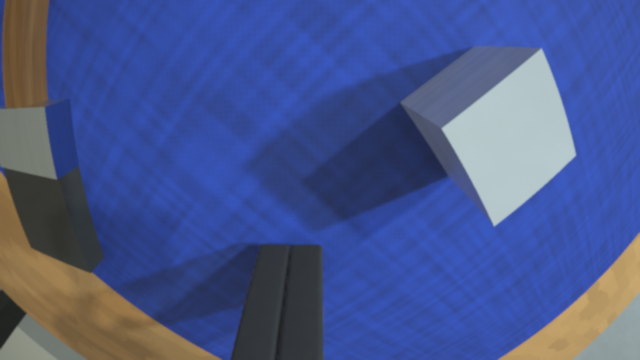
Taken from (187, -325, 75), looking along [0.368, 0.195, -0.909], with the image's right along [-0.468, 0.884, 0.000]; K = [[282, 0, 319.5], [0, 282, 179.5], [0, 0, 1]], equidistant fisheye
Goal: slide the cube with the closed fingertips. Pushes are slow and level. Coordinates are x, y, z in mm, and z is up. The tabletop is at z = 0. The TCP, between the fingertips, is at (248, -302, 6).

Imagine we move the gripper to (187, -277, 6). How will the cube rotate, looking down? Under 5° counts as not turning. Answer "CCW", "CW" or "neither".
CCW

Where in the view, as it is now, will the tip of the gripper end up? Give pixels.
(467, 150)

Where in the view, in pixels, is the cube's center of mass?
(488, 125)
